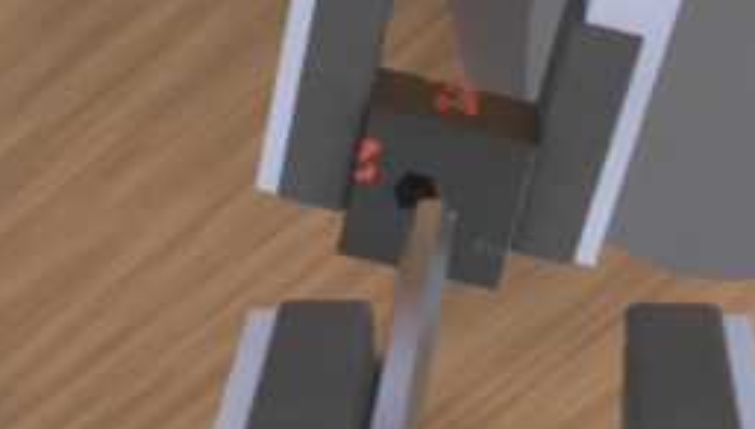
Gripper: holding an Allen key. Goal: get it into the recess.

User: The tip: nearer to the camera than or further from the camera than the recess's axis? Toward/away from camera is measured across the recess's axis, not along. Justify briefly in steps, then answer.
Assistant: Tip at [431, 217], recess at [414, 192]
Gap along the axis ≈ 17.2 mm
Pushed straight in, it lands at [438, 168]
Its miss has a component of 26.9 px nearer to the camera
Scale that way ≈ 6.32 px/mm
Offset = 26.9 / 6.32 = 4.3 mm
Answer: Nearer
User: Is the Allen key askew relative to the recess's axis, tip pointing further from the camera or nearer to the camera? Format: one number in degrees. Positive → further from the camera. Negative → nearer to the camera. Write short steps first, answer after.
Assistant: Tip at [431, 217]
50 mm back along its center line: [399, 386]
If it were straight, that would be at [408, 402]
The difference has a component of 14.0 px nearer to the camera
At about 7.85 px/mm, that's 14.0 / 7.85 = 1.8 mm
Its tail end leans asin(1.8 / 50) = 2° that way, so its tip points further from the camera
Answer: 2
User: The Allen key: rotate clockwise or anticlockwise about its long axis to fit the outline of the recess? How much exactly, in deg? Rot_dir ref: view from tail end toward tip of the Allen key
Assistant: Clockwise, 14 degrees
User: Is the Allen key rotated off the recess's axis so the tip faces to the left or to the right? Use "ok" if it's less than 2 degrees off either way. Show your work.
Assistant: Tip at [431, 217]
50 mm back along its center line: [399, 386]
If it were straight, that would be at [408, 402]
The difference has a component of 11.0 px to the left
At about 9.06 px/mm, that's 11.0 / 9.06 = 1.2 mm
Its tail end leans asin(1.2 / 50) = 1° that way, so its tip points to the right
Answer: ok
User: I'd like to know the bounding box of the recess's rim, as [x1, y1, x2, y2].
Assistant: [392, 172, 436, 212]
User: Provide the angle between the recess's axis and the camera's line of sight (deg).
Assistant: 24 degrees
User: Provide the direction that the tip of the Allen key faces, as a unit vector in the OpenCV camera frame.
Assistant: [0.05, -0.39, 0.92]
